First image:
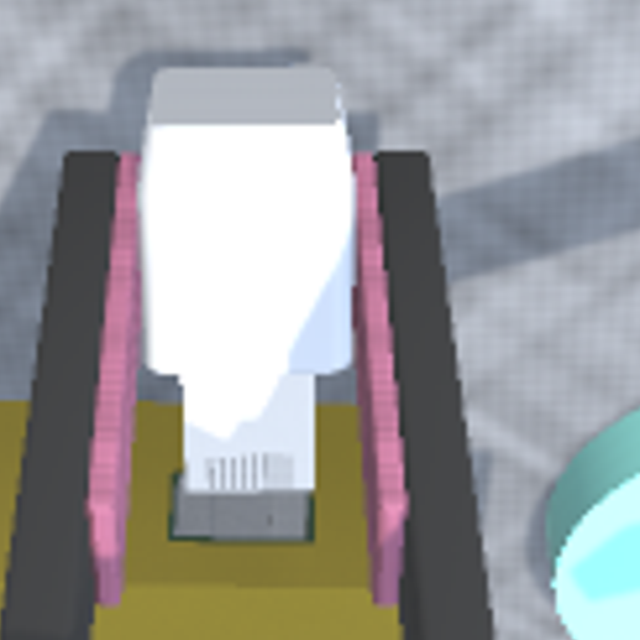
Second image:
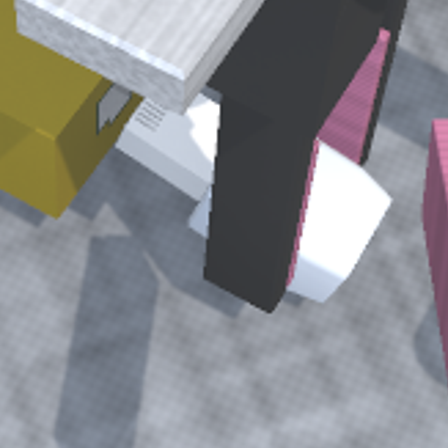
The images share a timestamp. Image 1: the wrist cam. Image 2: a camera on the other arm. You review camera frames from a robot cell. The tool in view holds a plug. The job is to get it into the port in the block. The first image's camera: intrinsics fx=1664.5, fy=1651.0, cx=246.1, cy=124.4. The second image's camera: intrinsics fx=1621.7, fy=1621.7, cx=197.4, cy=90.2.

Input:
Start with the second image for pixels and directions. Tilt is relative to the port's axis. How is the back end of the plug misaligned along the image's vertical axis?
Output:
Tilted down
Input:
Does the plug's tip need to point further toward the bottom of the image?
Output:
Yes
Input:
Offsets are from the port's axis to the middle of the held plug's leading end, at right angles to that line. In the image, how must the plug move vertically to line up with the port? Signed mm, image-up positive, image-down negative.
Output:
+1.3 mm
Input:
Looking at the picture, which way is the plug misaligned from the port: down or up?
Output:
Down
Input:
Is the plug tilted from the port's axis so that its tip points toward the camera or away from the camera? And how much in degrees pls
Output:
Toward, 12°
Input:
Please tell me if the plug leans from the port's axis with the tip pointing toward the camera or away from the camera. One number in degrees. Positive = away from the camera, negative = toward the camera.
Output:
-12
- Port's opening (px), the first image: [241, 506]
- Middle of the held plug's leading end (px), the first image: [250, 470]
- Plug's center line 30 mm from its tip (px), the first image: [245, 182]
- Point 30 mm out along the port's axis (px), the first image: [240, 273]
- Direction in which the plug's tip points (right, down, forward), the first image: [0.01, 0.91, 0.42]
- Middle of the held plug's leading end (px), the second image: [139, 107]
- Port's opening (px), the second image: [120, 88]
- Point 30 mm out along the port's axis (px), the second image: [300, 180]
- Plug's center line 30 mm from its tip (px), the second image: [310, 220]
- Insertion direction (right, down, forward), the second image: [-0.86, -0.44, 0.25]
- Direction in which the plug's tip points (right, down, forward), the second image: [-0.83, -0.55, 0.04]
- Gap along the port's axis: 3.7 mm
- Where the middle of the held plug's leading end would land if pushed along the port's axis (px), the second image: [117, 96]
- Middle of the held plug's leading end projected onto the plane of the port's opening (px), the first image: [249, 496]
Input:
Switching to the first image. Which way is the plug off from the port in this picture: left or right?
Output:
right
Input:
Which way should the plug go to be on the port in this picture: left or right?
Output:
left
